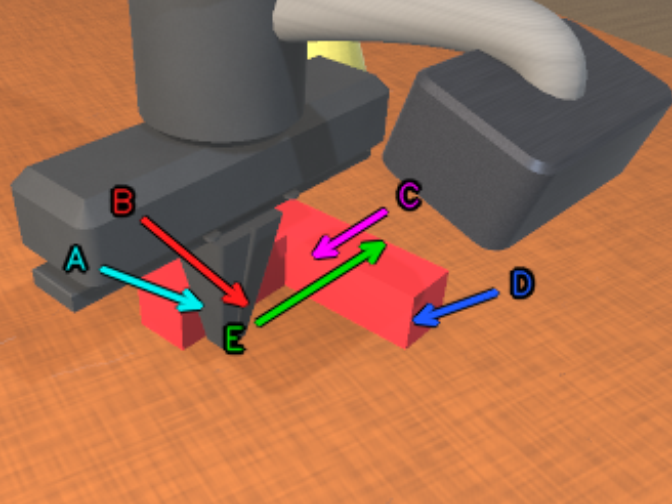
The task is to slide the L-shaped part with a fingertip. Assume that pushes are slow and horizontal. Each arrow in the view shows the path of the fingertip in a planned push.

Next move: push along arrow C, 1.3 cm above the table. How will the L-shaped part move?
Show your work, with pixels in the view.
The push goes from (384, 211) to (316, 254).
In the view, it goes mostly left.
The center of mass is at (289, 271).
The push's line passes through the center of mass.
Pushing left, through the center of mass, slides it with almost no turn.
Answer: It slides along with almost no turn.
